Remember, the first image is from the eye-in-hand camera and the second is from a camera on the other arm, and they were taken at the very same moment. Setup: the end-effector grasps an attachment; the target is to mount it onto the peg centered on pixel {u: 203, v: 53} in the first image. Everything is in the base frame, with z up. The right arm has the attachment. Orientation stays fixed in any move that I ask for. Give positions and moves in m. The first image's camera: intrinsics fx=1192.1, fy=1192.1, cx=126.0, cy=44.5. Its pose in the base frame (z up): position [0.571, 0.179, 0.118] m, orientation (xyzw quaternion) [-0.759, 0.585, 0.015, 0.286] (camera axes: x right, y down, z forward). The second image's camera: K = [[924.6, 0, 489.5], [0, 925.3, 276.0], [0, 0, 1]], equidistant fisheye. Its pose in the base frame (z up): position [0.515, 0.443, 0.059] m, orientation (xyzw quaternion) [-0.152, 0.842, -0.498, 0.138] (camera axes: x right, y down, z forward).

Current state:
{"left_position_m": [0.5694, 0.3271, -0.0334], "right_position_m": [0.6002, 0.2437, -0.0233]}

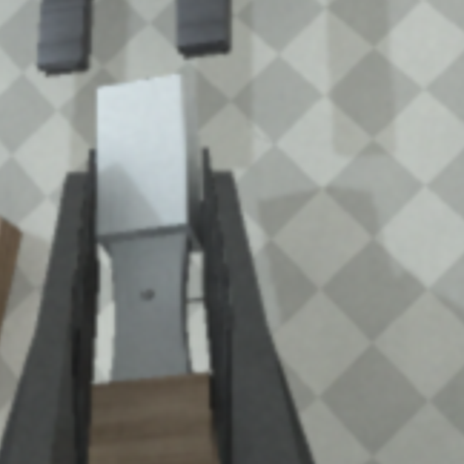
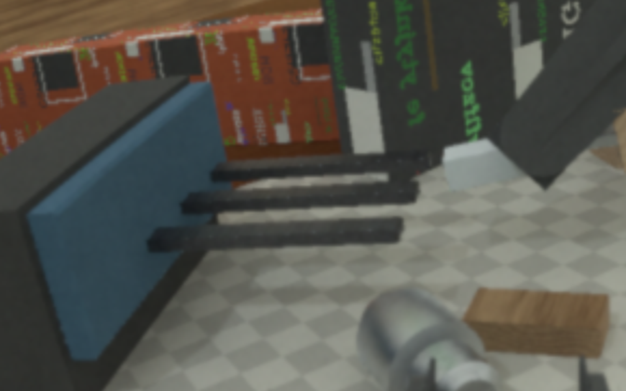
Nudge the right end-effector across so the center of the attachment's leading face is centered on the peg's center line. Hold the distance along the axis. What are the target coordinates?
[0.6026, 0.2360, -0.0234]
